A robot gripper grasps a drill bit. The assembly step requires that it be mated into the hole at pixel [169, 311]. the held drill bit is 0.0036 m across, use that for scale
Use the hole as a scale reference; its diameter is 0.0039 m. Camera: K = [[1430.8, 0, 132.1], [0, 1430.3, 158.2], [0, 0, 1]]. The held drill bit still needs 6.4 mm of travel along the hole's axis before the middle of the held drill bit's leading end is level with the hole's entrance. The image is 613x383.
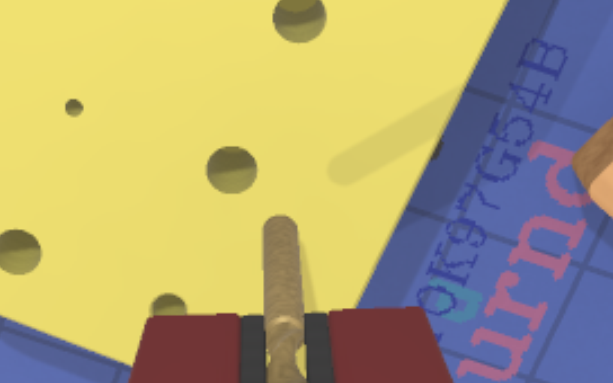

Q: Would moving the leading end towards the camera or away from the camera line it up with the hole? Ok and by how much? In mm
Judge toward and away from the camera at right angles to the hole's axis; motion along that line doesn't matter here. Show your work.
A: Leading end at x=280, y=229, hole at x=169, y=311
Gap along the axis ≈ 6.4 mm
Pushed straight in, it lands at x=279, y=206
Its miss has a component of 110.2 px towards the camera
Scale that way ≈ 8.57 px/mm
Offset = 110.2 / 8.57 = 12.9 mm
=> 12.9 mm away
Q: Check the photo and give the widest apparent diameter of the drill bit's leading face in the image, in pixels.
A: 35
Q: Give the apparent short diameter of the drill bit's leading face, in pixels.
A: 32
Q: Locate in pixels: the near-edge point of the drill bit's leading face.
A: x=281, y=213
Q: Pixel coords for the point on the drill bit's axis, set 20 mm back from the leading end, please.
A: x=284, y=315
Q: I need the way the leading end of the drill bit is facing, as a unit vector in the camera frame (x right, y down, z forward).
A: [0.08, -0.33, 0.94]
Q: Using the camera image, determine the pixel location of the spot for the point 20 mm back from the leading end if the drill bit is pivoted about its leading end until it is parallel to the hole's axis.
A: x=284, y=315
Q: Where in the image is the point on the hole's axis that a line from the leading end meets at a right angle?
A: x=165, y=337
